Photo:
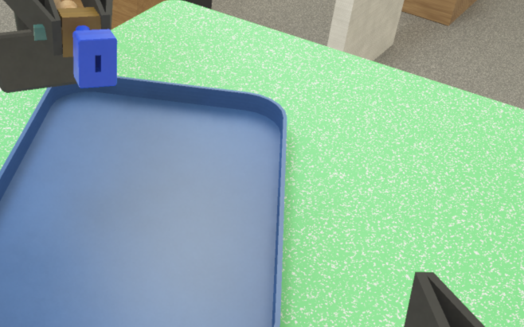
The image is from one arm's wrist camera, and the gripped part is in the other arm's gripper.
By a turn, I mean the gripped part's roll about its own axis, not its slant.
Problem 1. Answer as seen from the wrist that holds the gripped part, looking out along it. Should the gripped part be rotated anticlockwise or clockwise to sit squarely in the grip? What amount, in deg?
clockwise, 4 deg
